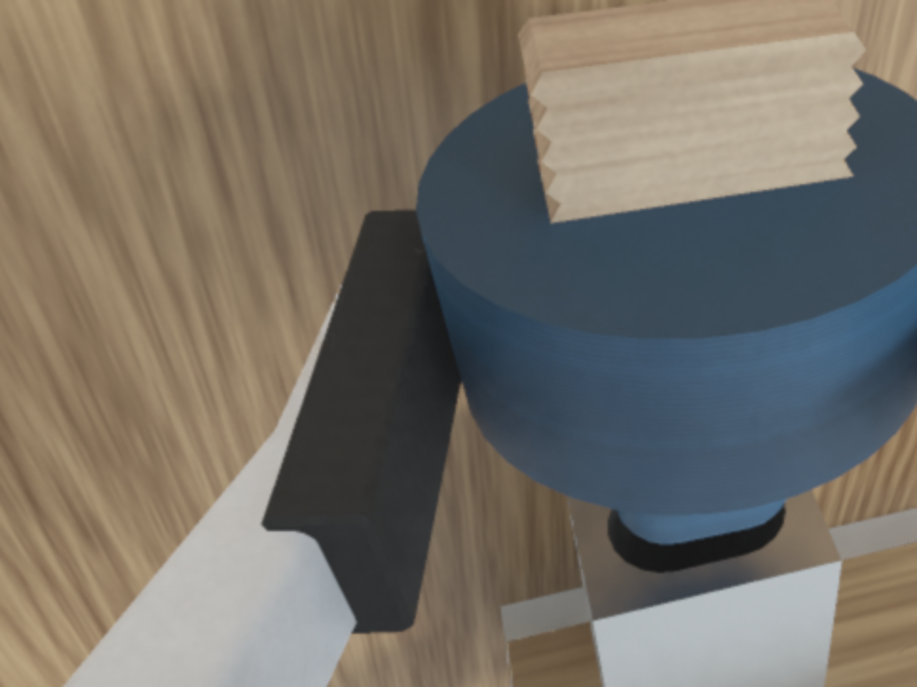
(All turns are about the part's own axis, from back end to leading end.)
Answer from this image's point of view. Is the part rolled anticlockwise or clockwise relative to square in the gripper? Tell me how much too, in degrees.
11.8° anticlockwise
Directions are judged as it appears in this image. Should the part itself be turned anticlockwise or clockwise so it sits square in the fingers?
clockwise
